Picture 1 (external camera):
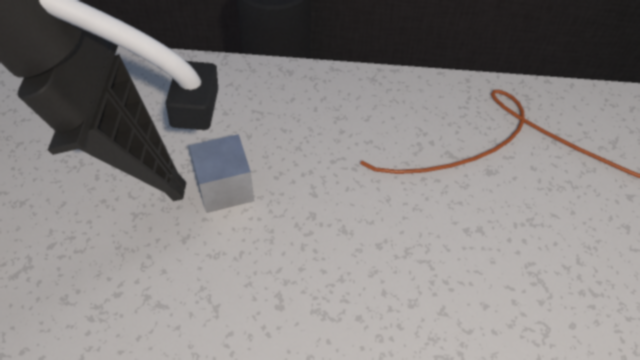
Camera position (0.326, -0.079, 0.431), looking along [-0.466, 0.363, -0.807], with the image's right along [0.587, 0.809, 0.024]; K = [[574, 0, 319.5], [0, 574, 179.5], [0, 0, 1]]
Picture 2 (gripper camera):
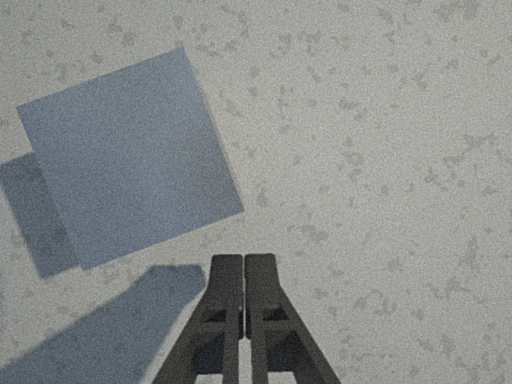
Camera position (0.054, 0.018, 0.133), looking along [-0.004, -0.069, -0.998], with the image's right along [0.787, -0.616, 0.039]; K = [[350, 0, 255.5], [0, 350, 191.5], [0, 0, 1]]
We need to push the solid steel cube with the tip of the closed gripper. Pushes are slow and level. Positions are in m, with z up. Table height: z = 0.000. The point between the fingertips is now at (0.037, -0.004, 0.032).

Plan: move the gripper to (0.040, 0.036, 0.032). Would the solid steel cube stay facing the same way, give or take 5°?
No

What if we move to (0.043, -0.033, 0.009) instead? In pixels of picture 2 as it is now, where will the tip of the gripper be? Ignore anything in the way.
(306, 300)

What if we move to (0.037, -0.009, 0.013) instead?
(252, 265)

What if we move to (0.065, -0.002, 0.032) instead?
(316, 204)

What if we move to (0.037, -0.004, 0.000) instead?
(243, 245)

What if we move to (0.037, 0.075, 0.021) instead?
(86, 62)
